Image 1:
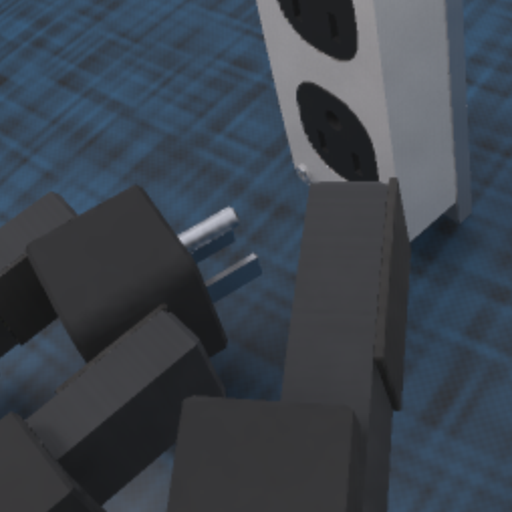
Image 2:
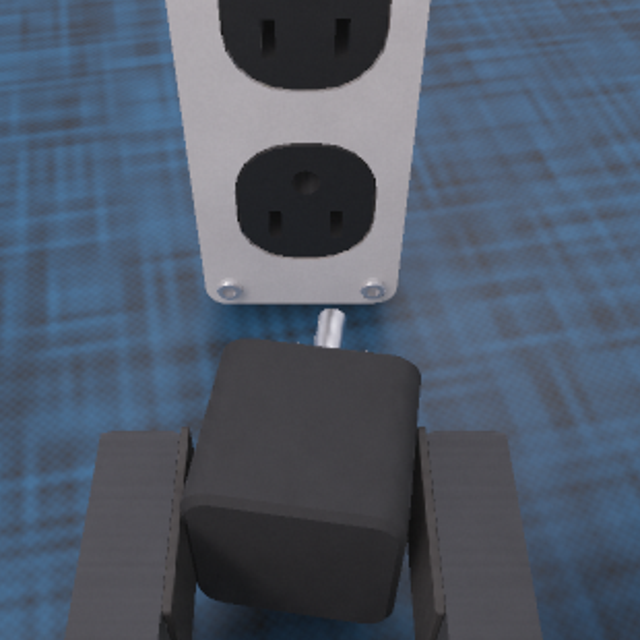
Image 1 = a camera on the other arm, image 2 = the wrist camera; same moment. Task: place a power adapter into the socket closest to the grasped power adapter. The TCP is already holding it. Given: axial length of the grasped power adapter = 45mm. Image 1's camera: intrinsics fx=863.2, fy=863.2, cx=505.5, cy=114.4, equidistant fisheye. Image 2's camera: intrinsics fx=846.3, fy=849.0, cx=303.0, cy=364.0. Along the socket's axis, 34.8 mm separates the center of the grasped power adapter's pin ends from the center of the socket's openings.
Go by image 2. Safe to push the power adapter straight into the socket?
Not yet. Tilt the power adapter's rear end 8.8° right, pivoting on its tip. Move the power adapter 4.7 mm left and 0.7 mm closer to the camera. Then guide it straight in.
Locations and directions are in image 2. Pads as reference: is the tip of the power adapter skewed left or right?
Right
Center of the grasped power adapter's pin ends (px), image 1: (240, 232)
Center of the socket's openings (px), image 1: (336, 137)
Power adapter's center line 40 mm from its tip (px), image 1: (89, 319)
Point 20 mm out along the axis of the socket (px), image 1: (275, 183)
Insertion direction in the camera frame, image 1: [0.63, -0.53, 0.57]
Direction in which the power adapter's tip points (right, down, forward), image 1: [0.74, -0.44, 0.51]
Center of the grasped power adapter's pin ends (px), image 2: (332, 338)
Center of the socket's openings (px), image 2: (305, 205)
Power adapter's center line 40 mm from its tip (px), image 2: (297, 537)
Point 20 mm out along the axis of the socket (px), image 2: (306, 276)
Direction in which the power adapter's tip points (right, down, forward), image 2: [0.15, -0.76, 0.63]
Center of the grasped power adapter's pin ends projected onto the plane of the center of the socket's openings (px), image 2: (328, 207)
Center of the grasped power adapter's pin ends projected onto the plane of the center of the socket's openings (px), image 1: (349, 148)
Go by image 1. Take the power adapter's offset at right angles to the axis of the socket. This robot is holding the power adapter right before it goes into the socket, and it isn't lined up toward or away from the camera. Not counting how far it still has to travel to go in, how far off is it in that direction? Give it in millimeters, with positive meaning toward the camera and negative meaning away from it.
+2.6 mm
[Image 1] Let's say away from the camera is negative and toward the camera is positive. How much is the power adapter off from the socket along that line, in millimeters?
+2.6 mm
